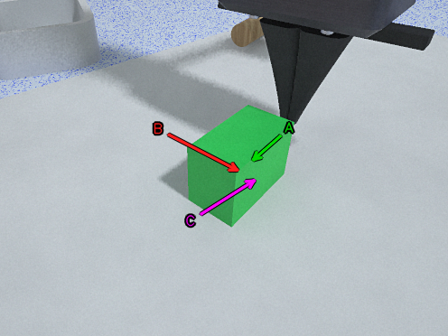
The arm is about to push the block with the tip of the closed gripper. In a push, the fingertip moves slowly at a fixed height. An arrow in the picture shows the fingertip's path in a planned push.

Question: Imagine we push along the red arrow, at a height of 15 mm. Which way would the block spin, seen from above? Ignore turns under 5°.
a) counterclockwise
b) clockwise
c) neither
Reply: a
